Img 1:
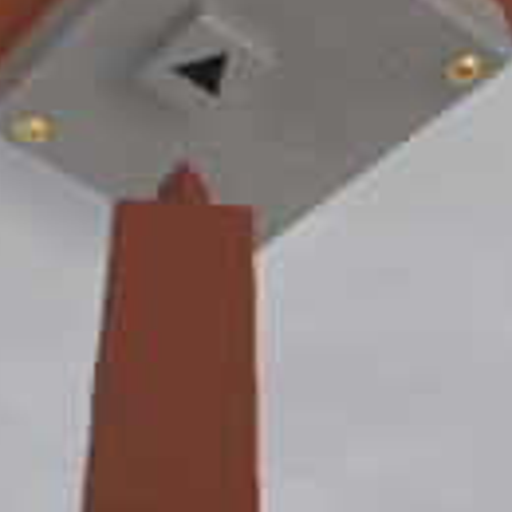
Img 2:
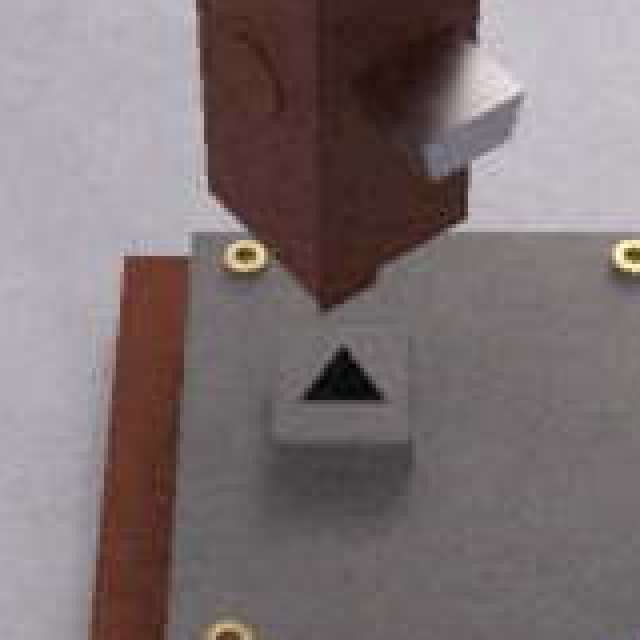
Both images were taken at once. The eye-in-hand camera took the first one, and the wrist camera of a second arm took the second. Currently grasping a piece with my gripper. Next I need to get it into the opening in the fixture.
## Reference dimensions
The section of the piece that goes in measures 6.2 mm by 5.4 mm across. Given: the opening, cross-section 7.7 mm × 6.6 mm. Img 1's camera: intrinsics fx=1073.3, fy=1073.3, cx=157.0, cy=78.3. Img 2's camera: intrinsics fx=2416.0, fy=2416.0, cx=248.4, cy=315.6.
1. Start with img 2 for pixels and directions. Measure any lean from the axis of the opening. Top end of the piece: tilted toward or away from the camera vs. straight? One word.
toward
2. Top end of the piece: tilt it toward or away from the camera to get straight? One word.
away
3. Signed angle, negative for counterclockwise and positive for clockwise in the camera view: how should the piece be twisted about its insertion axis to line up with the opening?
37°
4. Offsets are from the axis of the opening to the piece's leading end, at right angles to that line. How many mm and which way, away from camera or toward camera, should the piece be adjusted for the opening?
3.6 mm away from the camera.
